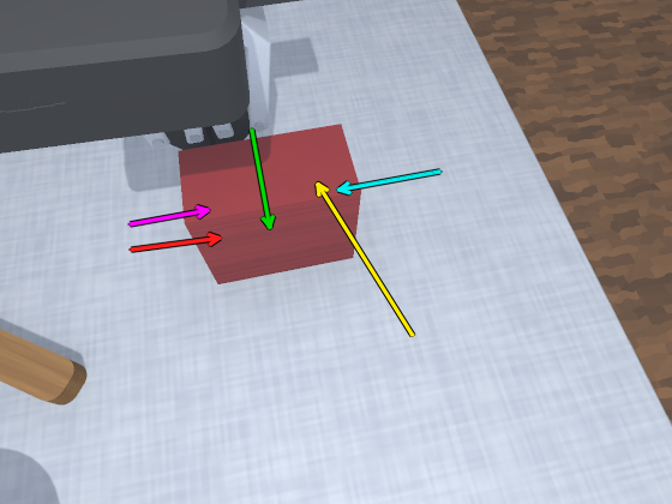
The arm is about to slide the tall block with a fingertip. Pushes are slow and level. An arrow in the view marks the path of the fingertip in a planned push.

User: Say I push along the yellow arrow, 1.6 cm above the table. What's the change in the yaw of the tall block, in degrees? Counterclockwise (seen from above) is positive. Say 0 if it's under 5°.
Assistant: 60
